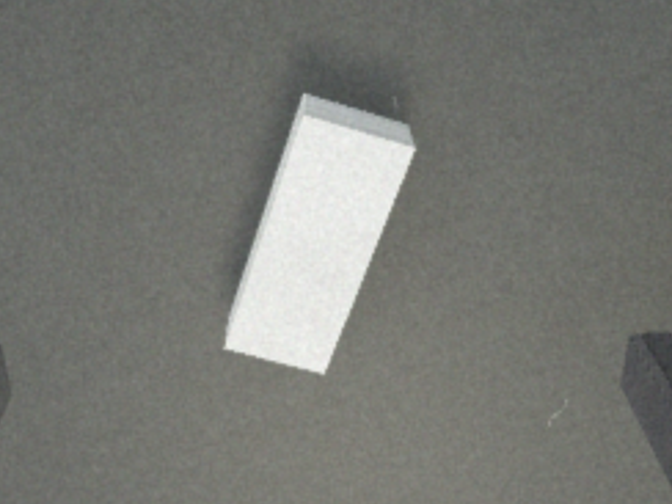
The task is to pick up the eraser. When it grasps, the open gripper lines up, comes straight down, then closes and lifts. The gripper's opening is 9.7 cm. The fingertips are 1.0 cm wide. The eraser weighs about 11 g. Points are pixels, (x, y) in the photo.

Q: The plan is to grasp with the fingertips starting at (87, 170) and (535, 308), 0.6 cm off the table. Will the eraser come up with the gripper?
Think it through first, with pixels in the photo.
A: Way in: clear.
The fingers overlap it by 0.6 cm from their tips.
Width at the pads: 2.1 cm
Once gripped, the pads press on it head-on.
Weight: about 11 g
Center of mass: (314, 239), 0.0 cm horizontally from the middle of where it's gripped
The pads can hold that.
Answer: Yes.
